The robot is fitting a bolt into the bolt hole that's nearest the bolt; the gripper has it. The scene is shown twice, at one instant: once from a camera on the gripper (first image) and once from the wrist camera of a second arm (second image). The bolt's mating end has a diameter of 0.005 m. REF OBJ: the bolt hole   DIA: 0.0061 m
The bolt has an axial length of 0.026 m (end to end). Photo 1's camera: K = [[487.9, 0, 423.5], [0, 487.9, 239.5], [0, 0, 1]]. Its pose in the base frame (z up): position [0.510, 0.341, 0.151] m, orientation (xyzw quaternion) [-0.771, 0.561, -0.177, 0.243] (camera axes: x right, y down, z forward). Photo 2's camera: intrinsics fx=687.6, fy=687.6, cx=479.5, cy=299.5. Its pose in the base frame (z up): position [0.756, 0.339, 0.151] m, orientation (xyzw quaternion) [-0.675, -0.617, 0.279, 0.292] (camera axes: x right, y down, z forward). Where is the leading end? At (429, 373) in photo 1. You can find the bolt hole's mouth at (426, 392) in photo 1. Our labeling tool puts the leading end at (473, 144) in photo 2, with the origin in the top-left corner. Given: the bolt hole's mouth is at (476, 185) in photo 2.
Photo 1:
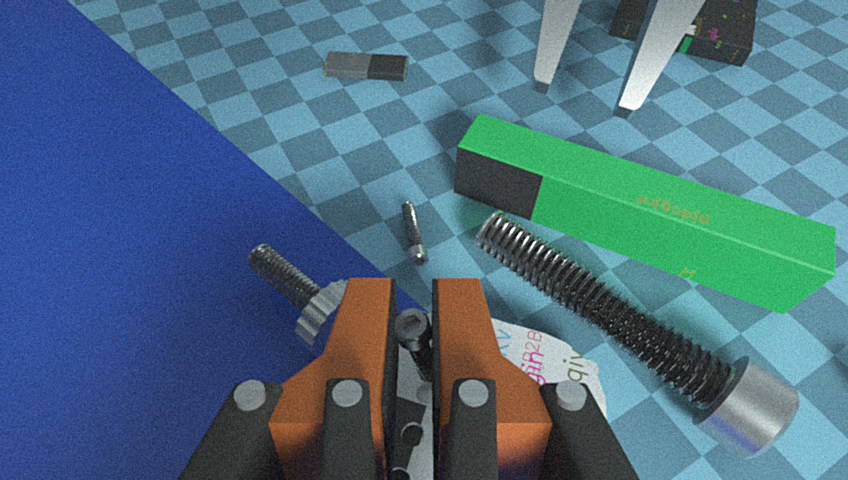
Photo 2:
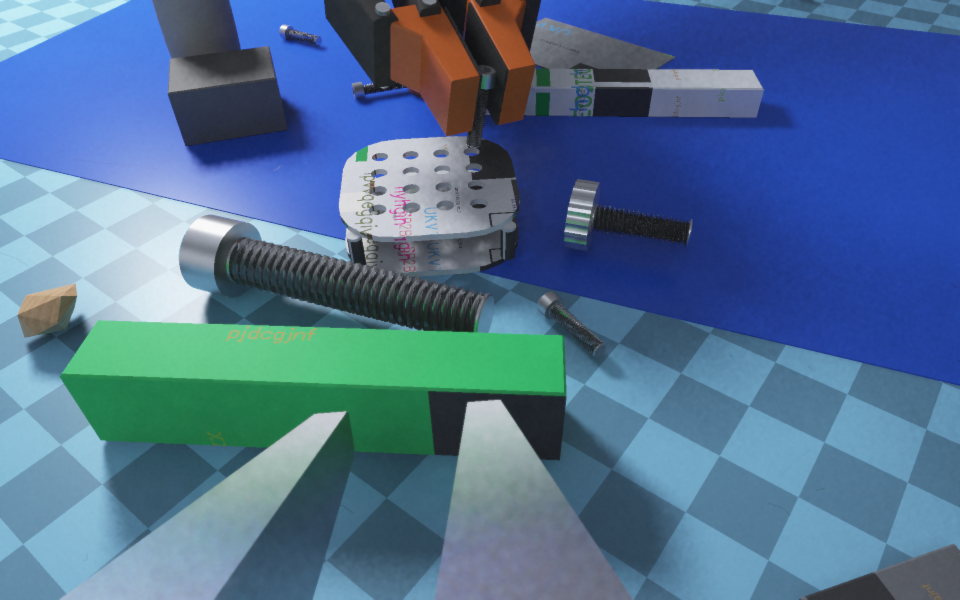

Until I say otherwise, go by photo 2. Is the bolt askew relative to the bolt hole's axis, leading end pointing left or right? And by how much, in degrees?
left, 9°
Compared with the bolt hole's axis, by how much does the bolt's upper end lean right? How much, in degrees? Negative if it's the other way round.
9
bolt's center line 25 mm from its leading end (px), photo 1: (411, 326)
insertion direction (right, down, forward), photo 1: [0.00, 0.57, 0.82]
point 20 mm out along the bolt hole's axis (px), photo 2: (475, 133)
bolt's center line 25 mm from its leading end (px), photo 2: (484, 73)
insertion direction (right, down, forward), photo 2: [0.02, 0.74, 0.67]
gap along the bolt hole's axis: 16.0 mm
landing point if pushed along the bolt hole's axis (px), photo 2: (474, 184)
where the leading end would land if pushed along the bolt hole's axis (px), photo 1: (428, 394)
